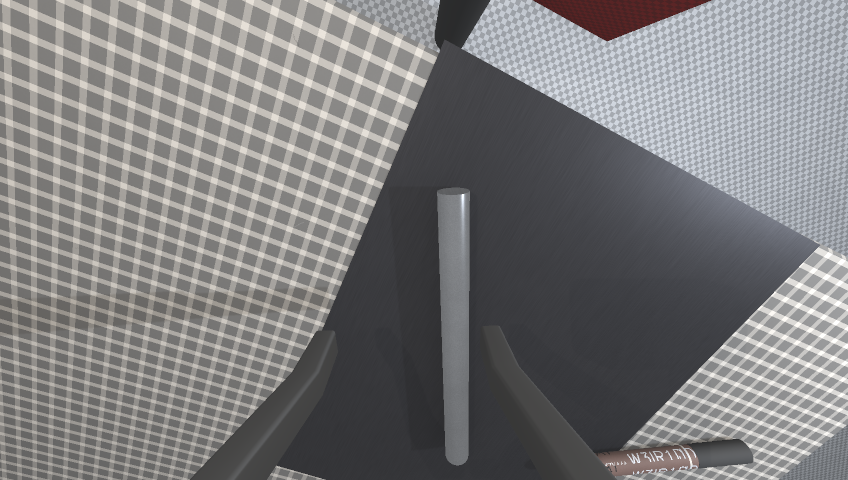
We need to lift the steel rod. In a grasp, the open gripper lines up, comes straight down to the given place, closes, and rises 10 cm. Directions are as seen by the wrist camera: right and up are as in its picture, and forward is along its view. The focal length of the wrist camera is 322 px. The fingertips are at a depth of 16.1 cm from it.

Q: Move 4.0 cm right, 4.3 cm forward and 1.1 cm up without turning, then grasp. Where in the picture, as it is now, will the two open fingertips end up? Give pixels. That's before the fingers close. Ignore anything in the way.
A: [417, 303] and [530, 300]

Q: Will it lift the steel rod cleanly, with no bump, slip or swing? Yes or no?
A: No
